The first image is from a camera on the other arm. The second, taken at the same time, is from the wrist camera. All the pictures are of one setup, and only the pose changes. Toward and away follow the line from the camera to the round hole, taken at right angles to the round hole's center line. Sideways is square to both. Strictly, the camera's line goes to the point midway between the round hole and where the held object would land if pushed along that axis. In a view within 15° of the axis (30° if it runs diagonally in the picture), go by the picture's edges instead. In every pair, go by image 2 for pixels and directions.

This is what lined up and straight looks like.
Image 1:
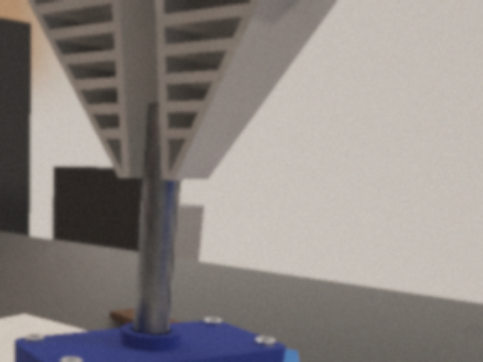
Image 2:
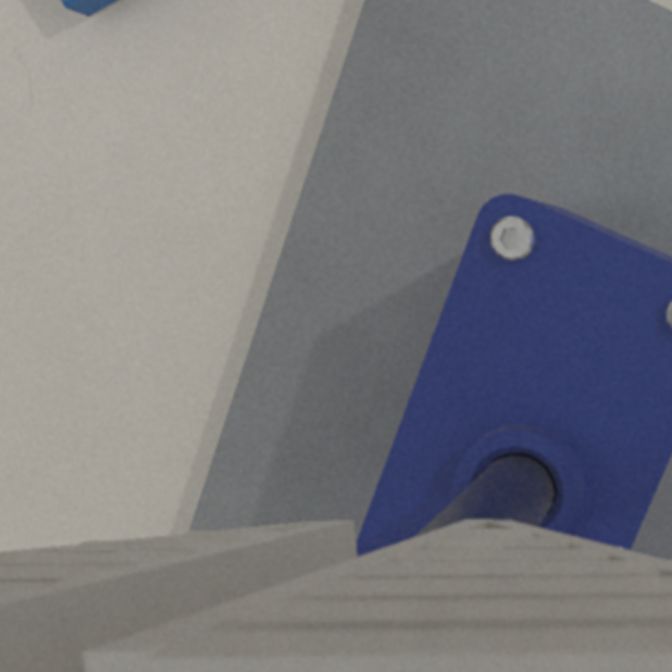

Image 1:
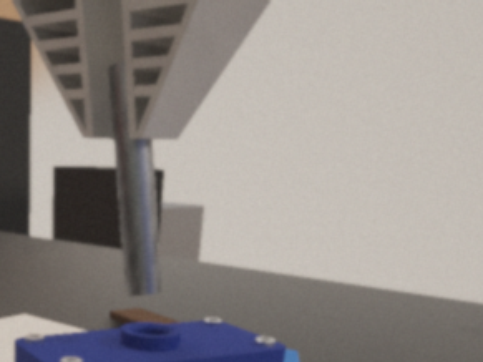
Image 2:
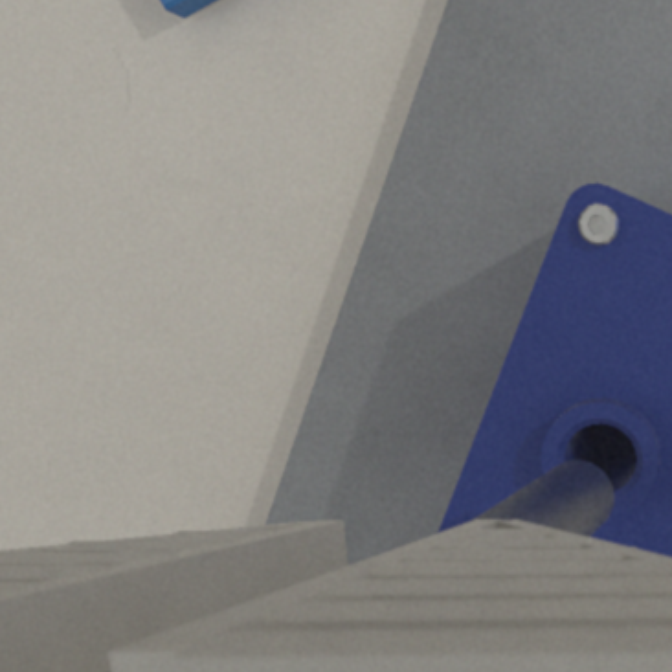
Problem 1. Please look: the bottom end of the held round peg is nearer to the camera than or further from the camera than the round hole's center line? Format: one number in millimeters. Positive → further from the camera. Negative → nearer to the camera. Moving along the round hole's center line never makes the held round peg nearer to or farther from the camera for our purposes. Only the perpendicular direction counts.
3
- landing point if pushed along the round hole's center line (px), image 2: (589, 476)

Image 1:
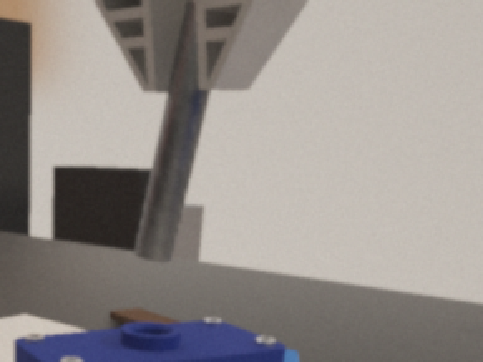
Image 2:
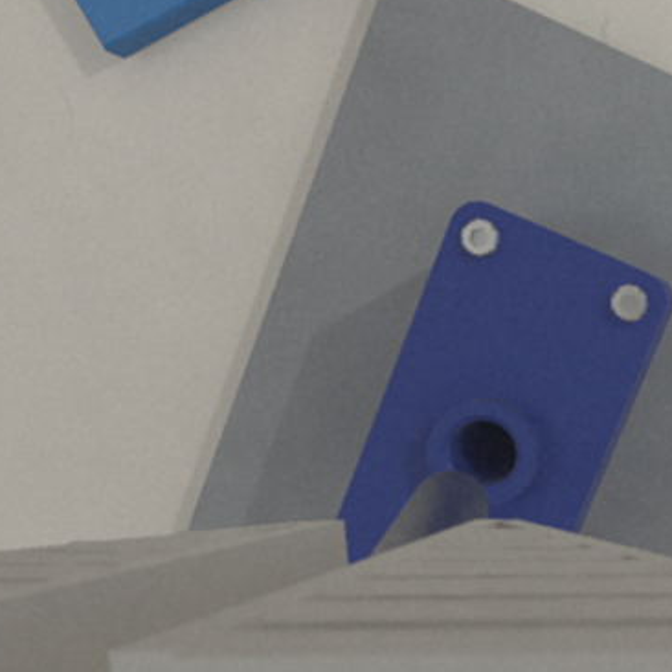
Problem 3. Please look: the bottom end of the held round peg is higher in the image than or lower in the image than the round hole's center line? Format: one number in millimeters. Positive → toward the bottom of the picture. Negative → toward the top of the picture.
3
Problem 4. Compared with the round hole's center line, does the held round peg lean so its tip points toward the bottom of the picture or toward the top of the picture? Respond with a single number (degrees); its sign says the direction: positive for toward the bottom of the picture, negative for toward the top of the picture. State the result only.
0
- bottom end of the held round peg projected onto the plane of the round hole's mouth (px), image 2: (490, 476)

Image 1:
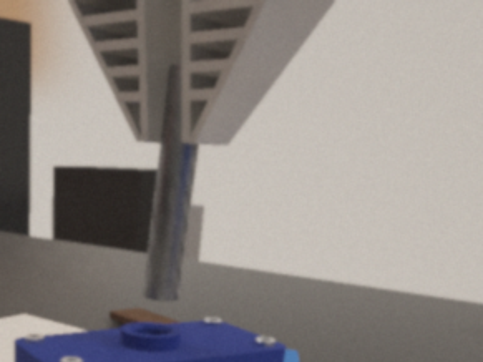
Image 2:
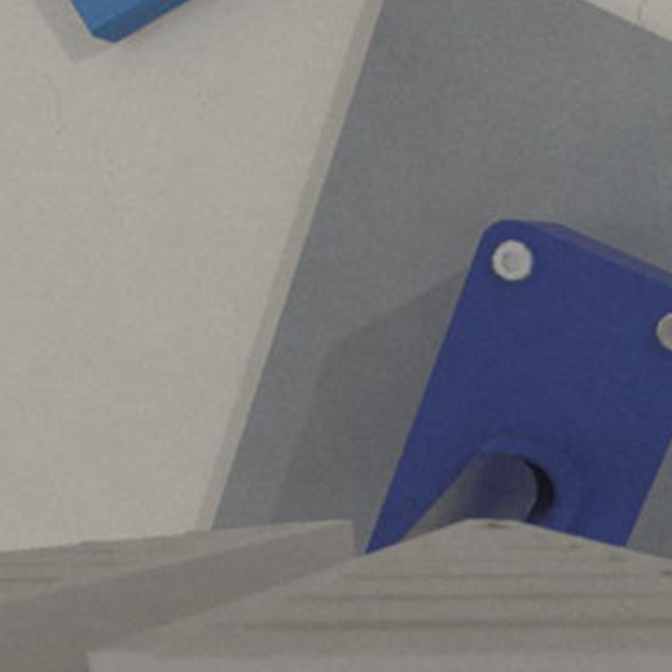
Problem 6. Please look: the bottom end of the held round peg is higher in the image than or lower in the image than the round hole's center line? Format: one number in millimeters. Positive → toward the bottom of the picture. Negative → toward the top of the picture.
-4
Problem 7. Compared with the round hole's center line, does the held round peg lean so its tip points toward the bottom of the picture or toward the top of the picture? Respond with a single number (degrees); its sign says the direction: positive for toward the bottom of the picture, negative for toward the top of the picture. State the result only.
0
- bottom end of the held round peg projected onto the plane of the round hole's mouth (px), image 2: (514, 471)

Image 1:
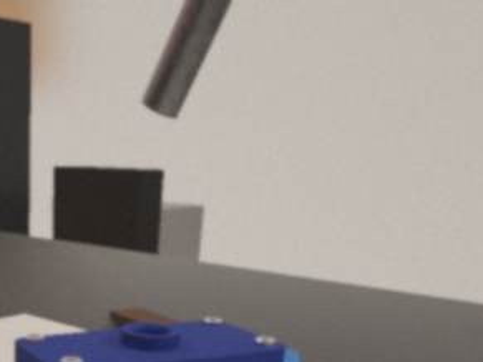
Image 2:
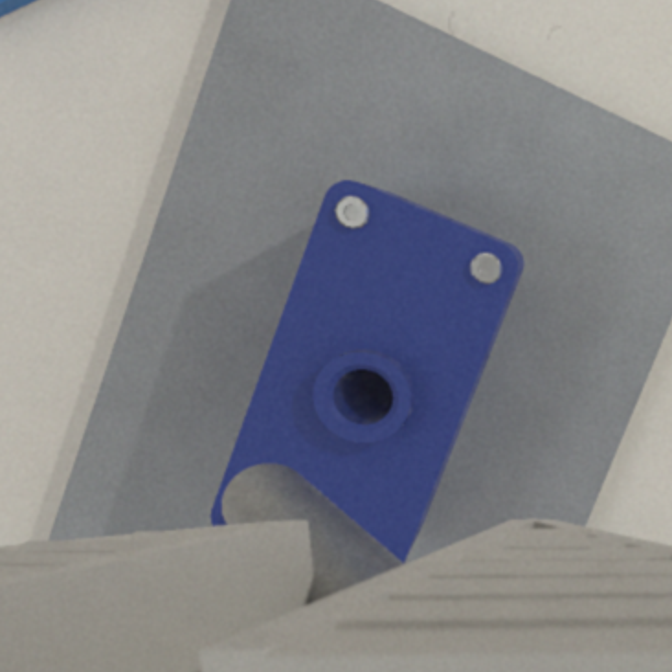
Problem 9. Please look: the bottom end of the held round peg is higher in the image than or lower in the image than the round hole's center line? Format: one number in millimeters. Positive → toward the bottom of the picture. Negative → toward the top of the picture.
4
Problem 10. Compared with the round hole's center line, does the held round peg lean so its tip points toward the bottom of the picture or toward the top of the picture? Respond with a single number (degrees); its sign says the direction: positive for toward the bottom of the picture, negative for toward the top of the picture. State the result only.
-1
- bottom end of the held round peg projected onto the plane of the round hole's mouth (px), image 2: (364, 416)
